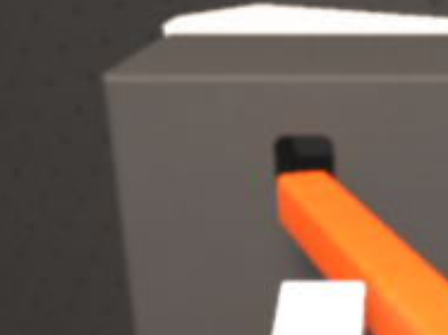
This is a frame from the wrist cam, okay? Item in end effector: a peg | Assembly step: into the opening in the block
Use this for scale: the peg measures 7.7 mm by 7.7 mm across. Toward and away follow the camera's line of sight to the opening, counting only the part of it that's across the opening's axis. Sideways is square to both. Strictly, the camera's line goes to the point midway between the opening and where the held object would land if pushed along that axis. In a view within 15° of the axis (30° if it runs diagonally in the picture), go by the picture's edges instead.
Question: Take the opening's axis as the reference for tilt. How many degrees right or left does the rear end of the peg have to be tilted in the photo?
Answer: 19° left.
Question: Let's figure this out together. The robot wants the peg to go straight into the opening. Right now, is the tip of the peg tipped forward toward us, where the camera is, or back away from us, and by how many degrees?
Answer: Back away from us, 8 degrees.
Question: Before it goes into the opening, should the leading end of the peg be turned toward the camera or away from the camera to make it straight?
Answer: toward
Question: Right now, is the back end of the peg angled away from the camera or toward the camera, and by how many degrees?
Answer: Toward the camera, 8 degrees
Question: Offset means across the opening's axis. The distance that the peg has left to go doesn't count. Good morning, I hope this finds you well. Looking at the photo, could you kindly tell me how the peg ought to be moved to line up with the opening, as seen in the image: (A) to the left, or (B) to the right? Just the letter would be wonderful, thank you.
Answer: A
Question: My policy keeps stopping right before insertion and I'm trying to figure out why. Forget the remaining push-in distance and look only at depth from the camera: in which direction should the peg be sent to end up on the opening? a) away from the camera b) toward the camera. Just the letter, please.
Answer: b
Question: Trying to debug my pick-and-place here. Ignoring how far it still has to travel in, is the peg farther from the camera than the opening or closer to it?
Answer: Farther
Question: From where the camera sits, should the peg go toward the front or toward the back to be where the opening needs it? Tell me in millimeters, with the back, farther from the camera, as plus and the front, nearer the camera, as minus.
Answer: -4.1 mm
